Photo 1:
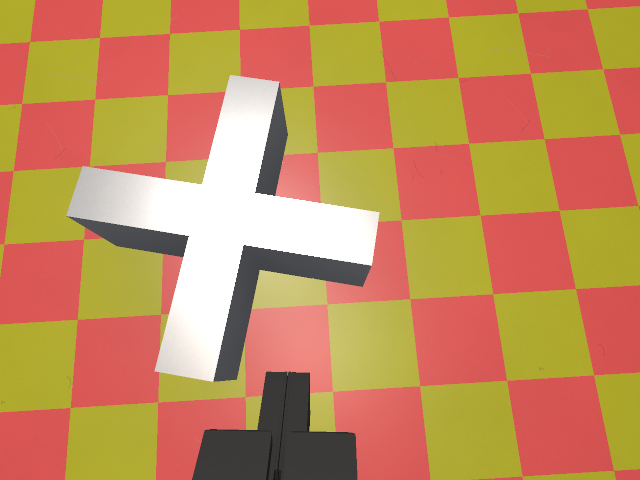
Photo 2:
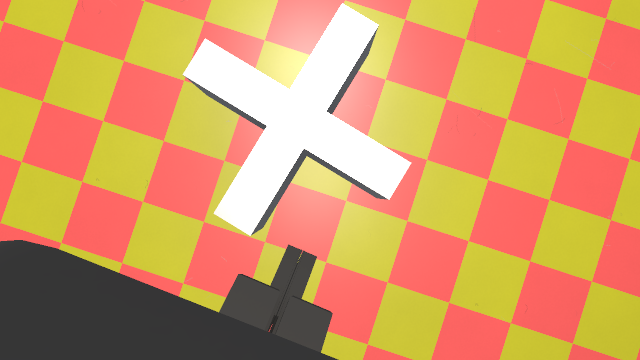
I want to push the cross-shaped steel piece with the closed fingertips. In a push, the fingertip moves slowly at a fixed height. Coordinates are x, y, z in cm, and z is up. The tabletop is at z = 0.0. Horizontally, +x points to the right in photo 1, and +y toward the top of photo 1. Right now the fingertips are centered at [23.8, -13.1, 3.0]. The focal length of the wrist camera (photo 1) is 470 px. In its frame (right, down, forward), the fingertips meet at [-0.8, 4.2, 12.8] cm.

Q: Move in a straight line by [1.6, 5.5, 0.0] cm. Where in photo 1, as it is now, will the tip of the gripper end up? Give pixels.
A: [344, 201]

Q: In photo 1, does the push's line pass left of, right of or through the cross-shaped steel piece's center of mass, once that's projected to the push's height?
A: Right of it

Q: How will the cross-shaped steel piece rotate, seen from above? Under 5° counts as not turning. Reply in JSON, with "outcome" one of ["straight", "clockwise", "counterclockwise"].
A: {"outcome": "counterclockwise"}
